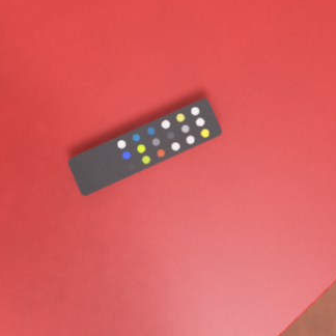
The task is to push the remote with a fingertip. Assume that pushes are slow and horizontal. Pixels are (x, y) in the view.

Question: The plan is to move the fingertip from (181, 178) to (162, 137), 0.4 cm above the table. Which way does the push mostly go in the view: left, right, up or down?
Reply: up

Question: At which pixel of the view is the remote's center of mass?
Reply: (145, 146)

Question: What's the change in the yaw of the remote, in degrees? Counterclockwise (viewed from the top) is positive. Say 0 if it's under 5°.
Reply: 20
